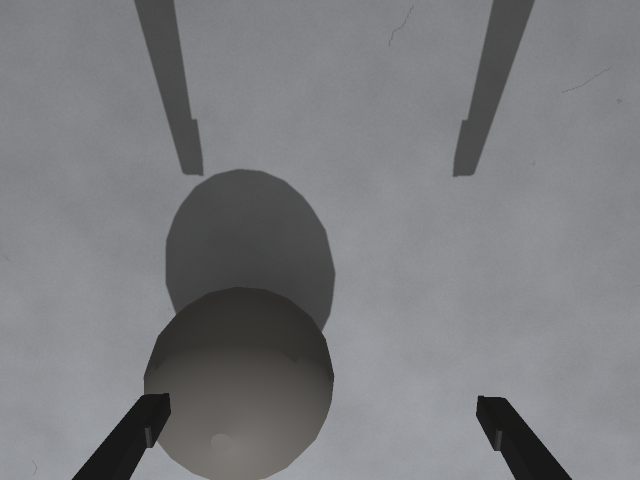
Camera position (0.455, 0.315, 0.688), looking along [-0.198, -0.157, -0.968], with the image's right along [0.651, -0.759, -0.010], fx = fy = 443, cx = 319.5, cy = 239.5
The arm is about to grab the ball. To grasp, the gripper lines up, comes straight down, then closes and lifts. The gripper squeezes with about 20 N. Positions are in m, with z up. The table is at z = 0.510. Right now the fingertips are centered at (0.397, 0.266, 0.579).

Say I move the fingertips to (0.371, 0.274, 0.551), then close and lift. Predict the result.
It's held firmly, and lifts cleanly.

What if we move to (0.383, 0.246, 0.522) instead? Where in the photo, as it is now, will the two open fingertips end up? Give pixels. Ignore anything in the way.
(234, 370) and (440, 371)

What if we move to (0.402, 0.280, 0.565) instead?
(158, 338) and (441, 339)
